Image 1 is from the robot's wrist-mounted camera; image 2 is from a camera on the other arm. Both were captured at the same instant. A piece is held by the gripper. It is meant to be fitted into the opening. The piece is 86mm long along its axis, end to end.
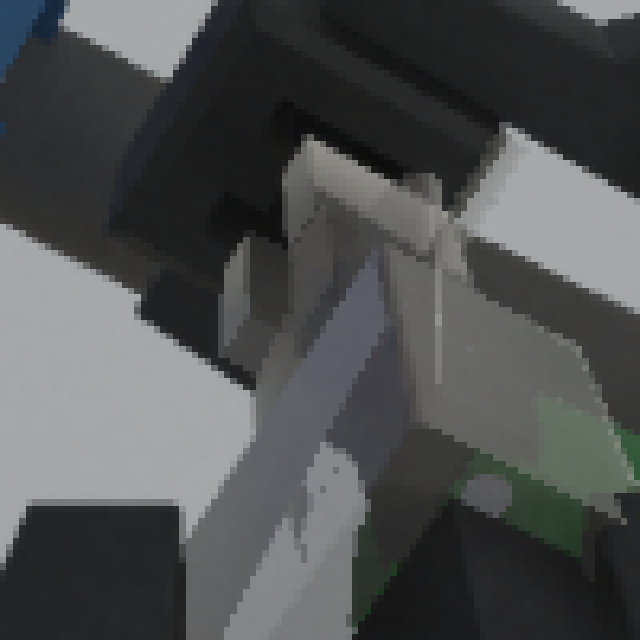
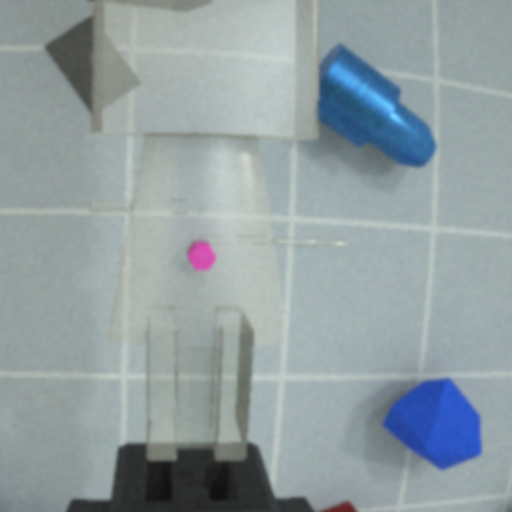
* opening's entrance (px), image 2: [189, 477]

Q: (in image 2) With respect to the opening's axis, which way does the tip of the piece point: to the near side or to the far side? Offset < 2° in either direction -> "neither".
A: neither
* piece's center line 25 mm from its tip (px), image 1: [353, 363]
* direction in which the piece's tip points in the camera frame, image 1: [-0.05, -0.15, 0.99]

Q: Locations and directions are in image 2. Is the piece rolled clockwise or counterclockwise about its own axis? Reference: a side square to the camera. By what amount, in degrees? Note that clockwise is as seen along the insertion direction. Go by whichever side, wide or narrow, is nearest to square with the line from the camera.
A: counterclockwise, 4°

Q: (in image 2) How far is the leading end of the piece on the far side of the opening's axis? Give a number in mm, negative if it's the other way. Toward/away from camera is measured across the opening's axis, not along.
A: -1.8

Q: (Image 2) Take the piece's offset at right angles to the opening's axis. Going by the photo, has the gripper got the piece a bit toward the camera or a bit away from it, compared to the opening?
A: A bit toward the camera, 1.8 mm.
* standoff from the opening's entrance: 7.2 mm
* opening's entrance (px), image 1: [311, 205]
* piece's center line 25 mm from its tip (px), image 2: [199, 267]
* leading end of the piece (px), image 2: [193, 439]
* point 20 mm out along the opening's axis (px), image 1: [317, 293]
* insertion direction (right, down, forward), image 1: [-0.04, -0.16, 0.99]
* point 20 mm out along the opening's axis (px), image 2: [191, 351]
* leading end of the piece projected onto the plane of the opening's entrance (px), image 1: [333, 211]

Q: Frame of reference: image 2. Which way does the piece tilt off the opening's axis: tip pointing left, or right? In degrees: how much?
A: left, 1°

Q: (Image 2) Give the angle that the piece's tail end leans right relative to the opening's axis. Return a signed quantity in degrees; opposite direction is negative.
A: +1
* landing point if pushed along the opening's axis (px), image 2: [192, 483]
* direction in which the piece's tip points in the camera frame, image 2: [-0.01, 0.97, 0.26]
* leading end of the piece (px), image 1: [336, 241]

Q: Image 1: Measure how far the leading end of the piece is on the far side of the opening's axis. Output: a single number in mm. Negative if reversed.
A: +0.7

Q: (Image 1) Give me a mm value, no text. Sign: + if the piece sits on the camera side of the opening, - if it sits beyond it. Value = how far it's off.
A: -0.7

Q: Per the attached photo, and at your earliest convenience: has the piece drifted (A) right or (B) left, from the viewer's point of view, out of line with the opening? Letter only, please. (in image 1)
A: A

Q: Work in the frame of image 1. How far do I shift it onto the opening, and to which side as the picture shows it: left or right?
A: 1.8 mm to the left
